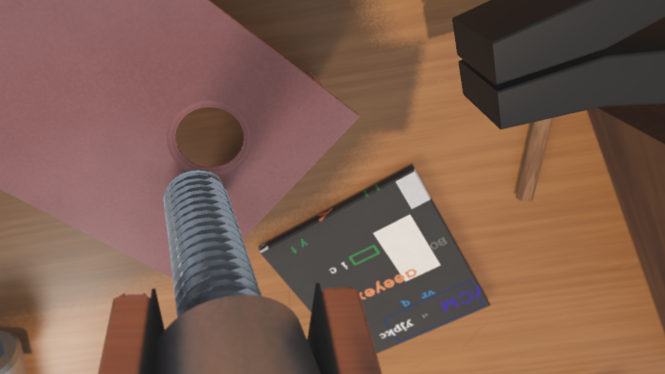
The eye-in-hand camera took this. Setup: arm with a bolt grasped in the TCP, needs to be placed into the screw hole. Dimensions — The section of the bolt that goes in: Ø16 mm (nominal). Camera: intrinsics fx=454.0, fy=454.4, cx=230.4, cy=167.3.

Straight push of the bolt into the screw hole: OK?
No. Tilt the bolt's back end 10° to the left, pivoting on its tip. Shift the bolt 0.0026 m to the right and 0.0142 m toward the viewer. Then guide it straight in.
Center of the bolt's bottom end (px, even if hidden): (195, 195)
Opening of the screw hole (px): (209, 140)
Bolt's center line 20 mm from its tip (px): (206, 247)
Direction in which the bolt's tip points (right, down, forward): [-0.19, -0.50, 0.84]
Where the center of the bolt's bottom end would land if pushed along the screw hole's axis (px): (195, 189)
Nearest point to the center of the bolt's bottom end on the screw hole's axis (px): (209, 145)
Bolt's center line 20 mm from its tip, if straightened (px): (190, 247)
